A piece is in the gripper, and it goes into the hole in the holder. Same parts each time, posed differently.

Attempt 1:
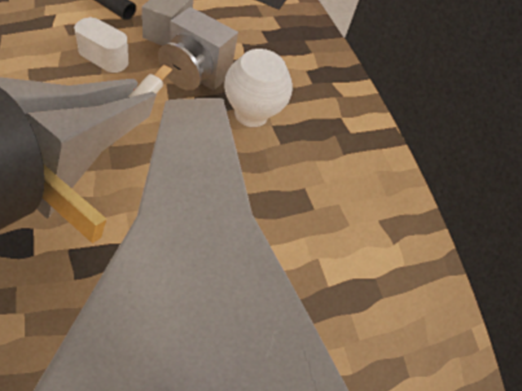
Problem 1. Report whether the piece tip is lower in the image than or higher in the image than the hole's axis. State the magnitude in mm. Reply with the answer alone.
3.2 mm higher
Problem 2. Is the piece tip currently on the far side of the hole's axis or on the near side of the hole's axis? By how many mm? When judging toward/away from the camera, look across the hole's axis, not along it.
5.0 mm to the near side
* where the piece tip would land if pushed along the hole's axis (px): [177, 60]
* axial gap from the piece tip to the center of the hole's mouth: 8.6 mm

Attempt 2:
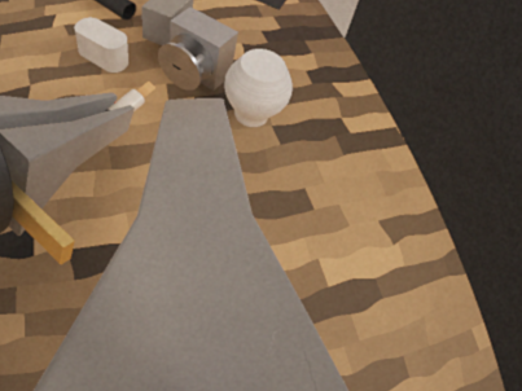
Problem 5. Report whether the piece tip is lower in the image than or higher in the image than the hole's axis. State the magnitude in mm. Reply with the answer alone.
1.1 mm higher
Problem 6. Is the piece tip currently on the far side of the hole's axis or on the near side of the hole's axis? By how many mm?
1.8 mm to the near side
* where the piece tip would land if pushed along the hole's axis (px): [176, 65]
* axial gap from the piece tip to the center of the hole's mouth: 23.8 mm

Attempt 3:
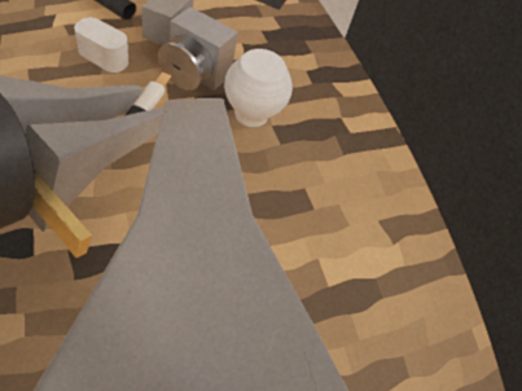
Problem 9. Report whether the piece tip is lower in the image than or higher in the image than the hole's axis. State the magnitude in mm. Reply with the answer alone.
0.3 mm higher
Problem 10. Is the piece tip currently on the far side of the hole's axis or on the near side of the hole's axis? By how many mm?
3.4 mm to the near side
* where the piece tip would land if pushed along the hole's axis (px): [178, 65]
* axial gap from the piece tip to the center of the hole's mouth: 11.6 mm
